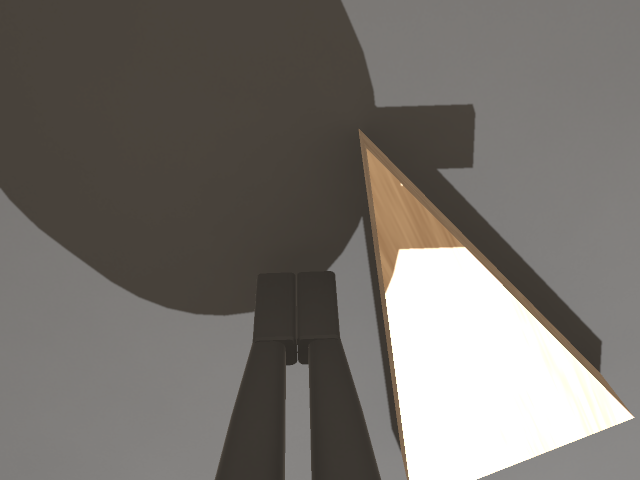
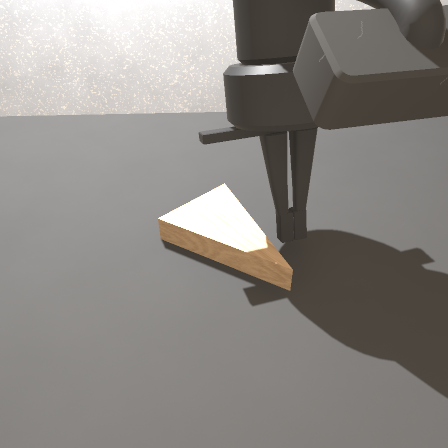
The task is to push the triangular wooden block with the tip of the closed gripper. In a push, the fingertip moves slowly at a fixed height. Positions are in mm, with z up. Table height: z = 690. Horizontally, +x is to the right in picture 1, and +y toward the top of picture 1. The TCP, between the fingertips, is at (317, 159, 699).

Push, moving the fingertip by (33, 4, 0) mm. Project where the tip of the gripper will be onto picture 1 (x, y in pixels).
(434, 269)

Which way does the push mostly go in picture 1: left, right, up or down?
right

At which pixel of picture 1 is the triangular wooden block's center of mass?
(467, 352)

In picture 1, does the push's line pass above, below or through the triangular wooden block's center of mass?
Above it

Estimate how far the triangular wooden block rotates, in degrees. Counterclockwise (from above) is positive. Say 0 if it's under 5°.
-25
